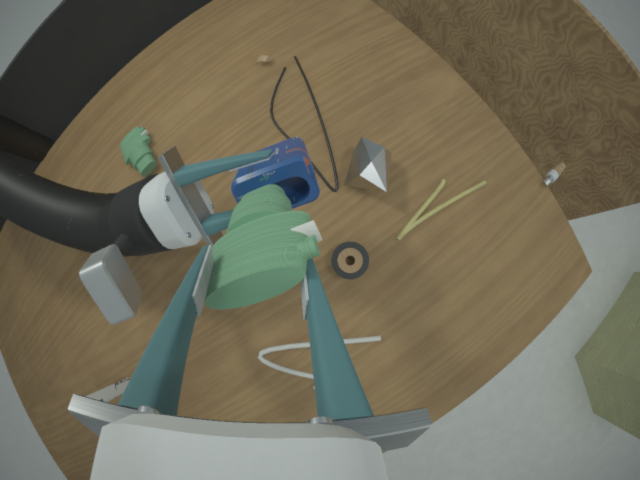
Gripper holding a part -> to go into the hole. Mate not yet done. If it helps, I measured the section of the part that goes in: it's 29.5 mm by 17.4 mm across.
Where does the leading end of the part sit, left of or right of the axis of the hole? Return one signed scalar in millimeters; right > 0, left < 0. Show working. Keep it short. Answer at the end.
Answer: Tip at (262, 200), hole at (286, 193)
Gap along the axis ≈ 0.1 mm
Pushed straight in, it lands at (262, 200)
Its miss has a component of 23.0 px left
Scale that way ≈ 1.61 px/mm
Offset = 23.0 / 1.61 = 14.3 mm
=> -14.3
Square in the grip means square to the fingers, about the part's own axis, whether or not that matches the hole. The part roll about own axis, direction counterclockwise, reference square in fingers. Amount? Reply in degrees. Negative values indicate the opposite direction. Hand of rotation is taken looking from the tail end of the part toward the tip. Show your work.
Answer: Across its tip, its midline runs from (243, 208) to (283, 191)
Square in the fingers, that would run from (240, 199) to (285, 200)
So it's rolled about 26° counterclockwise
=> 26
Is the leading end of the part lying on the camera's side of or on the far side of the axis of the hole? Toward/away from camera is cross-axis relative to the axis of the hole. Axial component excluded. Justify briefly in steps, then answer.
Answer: Tip at (262, 200), hole at (286, 193)
Gap along the axis ≈ 0.1 mm
Pushed straight in, it lands at (262, 200)
Its miss has a component of 8.1 px away from the camera
Scale that way ≈ 1.47 px/mm
Offset = 8.1 / 1.47 = 5.5 mm
=> Far side
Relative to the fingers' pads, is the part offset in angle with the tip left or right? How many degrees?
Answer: 0°
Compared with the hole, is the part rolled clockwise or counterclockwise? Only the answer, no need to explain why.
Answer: Counterclockwise
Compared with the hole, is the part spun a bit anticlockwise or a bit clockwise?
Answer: anticlockwise
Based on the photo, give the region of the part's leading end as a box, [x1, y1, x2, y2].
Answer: [241, 184, 284, 215]
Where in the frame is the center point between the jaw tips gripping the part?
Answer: (255, 256)
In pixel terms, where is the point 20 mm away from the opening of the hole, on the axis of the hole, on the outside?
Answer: (286, 207)
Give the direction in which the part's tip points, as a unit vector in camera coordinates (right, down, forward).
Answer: [-0.12, -0.54, 0.83]
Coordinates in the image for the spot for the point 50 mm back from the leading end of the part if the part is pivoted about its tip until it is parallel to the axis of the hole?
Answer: (257, 244)
